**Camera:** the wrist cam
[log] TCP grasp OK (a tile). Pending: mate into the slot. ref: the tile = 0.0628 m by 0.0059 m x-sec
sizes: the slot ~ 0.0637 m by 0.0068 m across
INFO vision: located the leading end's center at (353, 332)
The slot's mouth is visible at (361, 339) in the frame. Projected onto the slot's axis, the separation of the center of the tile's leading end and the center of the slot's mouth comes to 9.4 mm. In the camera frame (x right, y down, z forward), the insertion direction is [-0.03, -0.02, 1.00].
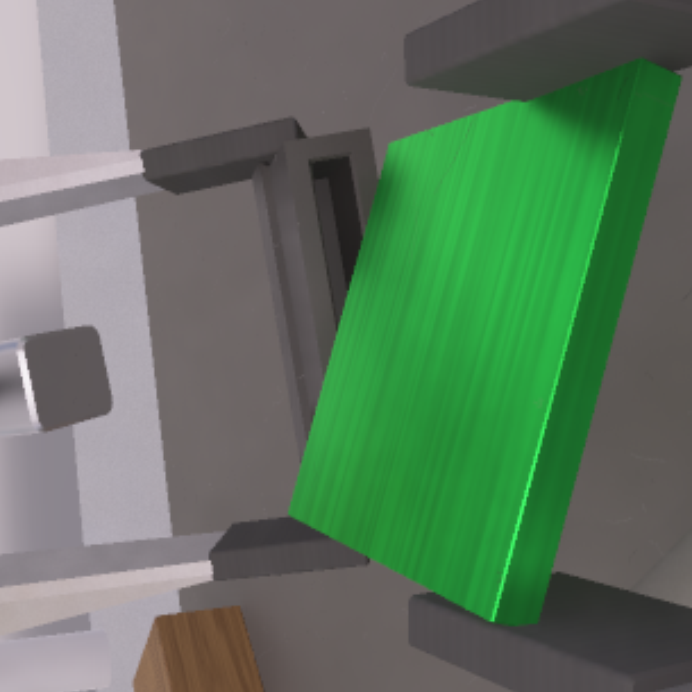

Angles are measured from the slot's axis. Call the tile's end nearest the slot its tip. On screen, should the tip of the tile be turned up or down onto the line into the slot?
down

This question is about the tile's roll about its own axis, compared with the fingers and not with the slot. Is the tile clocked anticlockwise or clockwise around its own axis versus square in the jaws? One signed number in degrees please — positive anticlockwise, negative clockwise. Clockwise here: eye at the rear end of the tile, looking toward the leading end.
-16

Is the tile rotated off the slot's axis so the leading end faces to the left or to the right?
Left

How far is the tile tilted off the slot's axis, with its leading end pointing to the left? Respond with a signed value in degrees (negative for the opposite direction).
16

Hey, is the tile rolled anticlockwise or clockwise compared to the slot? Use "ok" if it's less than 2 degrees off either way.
Clockwise

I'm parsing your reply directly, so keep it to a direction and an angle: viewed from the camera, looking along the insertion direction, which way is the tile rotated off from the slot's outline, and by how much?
clockwise 26°

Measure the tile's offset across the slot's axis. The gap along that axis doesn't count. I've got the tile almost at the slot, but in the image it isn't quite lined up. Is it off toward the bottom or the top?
top

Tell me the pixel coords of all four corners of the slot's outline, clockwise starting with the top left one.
(311, 161), (350, 155), (410, 515), (371, 522)

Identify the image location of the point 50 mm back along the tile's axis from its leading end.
(559, 342)

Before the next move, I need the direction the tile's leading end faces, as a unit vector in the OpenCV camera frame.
[-0.30, -0.05, 0.95]

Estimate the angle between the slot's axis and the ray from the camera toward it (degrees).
12 degrees

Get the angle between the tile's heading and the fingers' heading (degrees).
9 degrees

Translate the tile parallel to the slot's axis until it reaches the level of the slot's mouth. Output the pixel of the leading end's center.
(342, 333)
